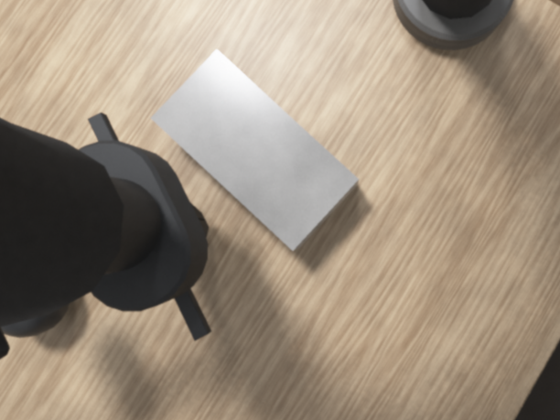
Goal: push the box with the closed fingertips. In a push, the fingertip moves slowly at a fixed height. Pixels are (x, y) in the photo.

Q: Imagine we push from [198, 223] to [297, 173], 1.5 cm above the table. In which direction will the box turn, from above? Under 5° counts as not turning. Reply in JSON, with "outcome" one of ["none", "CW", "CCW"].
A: {"outcome": "CCW"}
